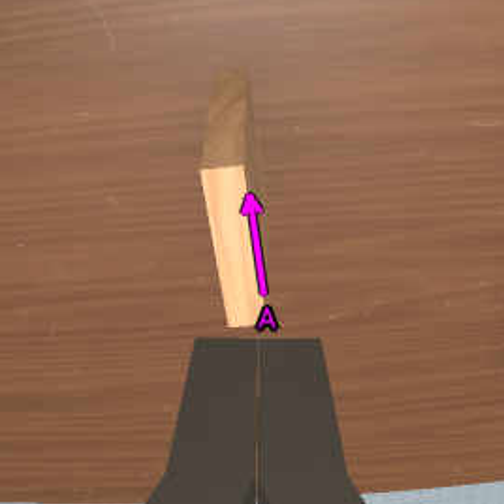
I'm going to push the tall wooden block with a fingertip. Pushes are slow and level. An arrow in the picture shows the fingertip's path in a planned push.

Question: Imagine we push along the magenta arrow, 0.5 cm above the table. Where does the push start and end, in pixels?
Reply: From (263, 293) to (249, 196)

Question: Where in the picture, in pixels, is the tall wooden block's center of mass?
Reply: (239, 187)

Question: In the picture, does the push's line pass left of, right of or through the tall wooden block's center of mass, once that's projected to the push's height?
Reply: Through it

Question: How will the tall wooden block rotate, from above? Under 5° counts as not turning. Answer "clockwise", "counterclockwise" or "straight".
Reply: straight
